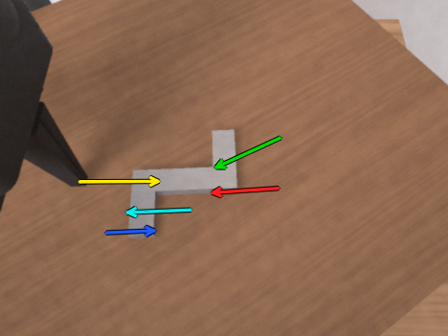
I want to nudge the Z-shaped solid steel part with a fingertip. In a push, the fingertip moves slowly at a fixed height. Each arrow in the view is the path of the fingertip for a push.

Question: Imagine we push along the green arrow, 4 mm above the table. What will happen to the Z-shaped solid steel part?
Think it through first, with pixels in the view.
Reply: The push goes from (279, 137) to (216, 167).
In the view, it goes mostly left.
The center of mass is at (185, 181).
The push's line passes through the center of mass.
Pushing left, through the center of mass, slides it with almost no turn.
Answer: It slides along with almost no turn.
